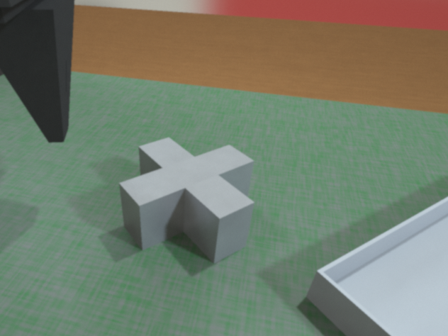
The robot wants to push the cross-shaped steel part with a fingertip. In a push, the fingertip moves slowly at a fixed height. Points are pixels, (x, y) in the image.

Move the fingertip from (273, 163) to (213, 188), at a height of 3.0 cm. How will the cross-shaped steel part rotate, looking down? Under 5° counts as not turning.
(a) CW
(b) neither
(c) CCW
a

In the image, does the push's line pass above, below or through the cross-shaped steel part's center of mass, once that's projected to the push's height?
Below it

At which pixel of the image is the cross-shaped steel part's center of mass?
(189, 193)
